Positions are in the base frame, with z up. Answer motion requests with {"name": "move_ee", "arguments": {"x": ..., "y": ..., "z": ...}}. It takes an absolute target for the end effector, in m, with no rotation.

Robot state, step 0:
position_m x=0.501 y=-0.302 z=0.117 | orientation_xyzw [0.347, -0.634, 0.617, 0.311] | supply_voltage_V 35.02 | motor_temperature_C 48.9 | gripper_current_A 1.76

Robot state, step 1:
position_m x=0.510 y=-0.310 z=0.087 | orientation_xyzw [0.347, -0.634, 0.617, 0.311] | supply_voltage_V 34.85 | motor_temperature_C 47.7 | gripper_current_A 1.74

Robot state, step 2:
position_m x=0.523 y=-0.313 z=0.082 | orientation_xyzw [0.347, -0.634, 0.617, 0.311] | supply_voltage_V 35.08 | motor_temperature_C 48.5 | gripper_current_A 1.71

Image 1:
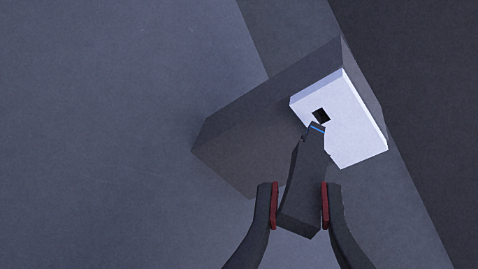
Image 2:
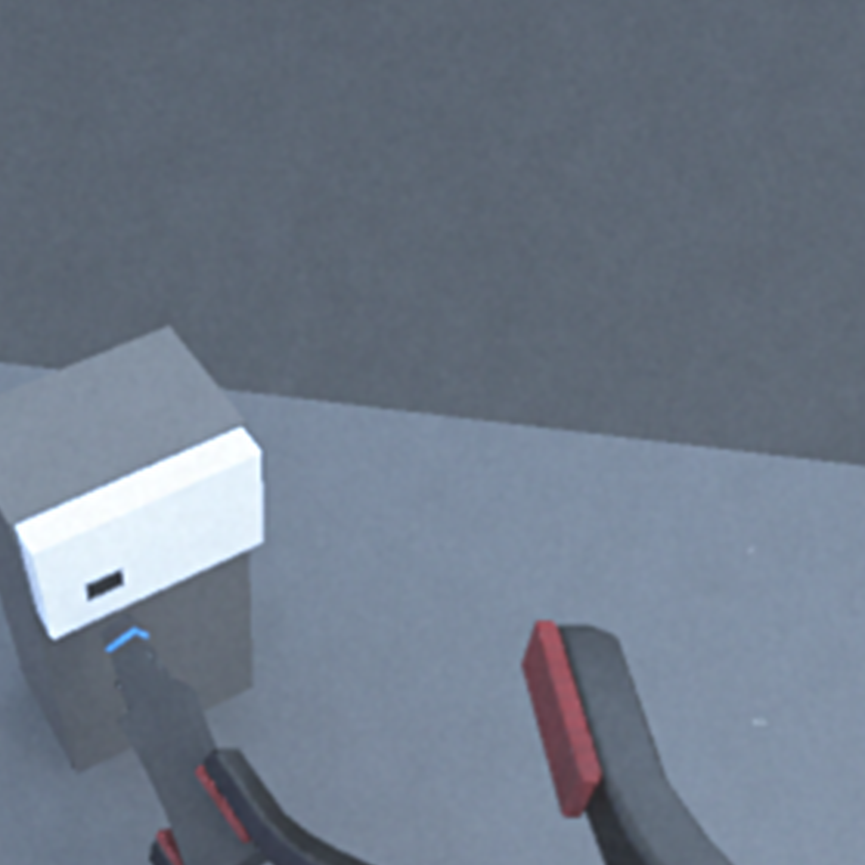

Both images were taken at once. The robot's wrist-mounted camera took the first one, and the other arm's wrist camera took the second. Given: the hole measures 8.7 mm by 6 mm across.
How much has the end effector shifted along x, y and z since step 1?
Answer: x=0.013 y=-0.003 z=-0.005
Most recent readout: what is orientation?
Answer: [0.347, -0.634, 0.617, 0.311]
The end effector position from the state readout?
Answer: x=0.523 y=-0.313 z=0.082
